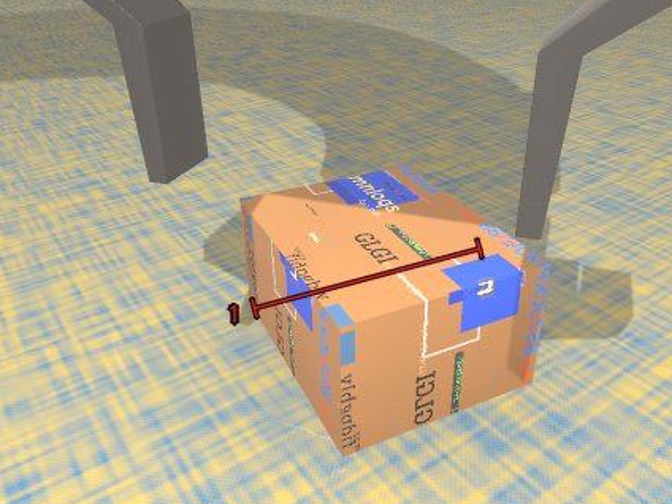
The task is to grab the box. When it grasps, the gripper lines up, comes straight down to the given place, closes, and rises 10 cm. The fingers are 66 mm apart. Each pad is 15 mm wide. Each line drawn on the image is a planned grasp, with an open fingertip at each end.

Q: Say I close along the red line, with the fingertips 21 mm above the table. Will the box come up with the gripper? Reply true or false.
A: true
